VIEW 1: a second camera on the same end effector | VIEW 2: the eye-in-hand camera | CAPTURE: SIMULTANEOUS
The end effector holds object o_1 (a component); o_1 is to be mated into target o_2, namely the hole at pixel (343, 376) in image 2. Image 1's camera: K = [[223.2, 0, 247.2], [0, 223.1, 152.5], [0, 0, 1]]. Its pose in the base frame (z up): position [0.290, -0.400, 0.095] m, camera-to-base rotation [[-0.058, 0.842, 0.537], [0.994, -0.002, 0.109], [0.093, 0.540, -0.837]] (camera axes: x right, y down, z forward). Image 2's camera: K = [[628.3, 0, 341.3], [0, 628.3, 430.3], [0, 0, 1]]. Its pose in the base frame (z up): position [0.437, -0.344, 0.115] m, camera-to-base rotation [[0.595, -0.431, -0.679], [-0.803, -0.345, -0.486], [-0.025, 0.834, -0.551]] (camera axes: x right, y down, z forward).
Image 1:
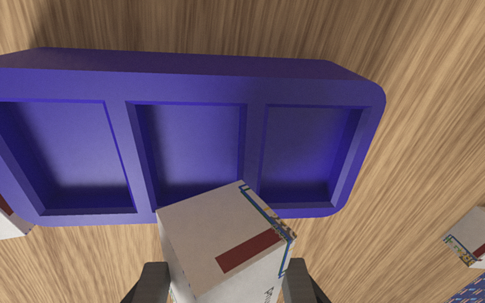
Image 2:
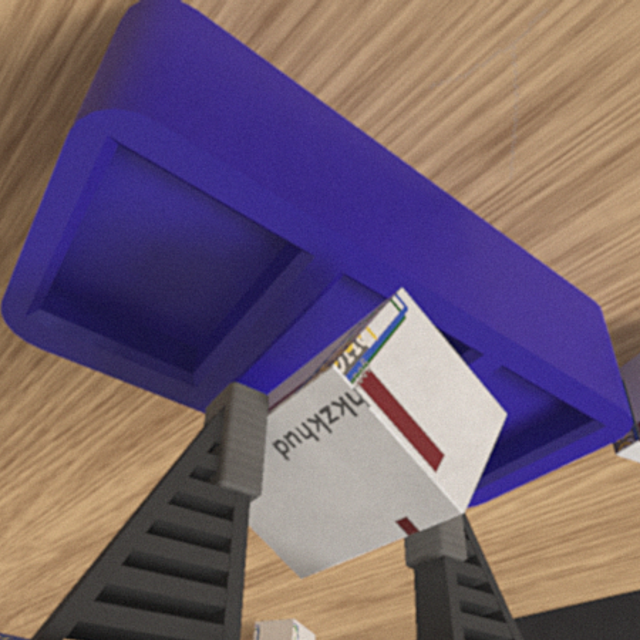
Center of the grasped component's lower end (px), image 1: x=203, y=235
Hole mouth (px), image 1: x=193, y=165
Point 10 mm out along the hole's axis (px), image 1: x=190, y=181
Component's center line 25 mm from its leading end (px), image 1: x=241, y=297
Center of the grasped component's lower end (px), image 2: x=377, y=402
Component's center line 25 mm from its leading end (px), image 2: x=321, y=479
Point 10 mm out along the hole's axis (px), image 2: x=342, y=411
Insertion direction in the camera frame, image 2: [0.02, -0.83, 0.55]
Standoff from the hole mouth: 19.5 mm
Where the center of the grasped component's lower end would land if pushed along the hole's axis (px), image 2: x=377, y=328
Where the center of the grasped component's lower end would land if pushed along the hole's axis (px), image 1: x=206, y=198

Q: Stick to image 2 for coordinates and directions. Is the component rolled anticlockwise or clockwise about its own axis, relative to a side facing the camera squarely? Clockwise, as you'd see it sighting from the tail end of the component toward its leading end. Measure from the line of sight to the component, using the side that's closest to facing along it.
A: Clockwise

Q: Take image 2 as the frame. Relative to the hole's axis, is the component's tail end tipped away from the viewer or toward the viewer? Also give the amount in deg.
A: Toward, 19°

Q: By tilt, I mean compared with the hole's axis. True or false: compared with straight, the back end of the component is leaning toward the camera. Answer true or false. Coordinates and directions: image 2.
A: true

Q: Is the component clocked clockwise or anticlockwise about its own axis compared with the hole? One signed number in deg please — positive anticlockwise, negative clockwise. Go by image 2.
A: -3

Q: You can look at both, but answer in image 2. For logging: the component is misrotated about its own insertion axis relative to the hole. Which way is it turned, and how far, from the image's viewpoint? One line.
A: clockwise 3 degrees

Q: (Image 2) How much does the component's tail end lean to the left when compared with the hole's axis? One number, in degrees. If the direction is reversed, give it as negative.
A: 23

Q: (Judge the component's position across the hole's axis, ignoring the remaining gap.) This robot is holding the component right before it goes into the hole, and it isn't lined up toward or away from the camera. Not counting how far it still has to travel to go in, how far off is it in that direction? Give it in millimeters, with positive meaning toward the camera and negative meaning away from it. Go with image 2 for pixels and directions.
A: +16.7 mm

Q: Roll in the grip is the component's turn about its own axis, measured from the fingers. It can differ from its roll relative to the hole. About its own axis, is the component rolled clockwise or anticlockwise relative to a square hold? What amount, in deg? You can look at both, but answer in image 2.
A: Clockwise, 3°
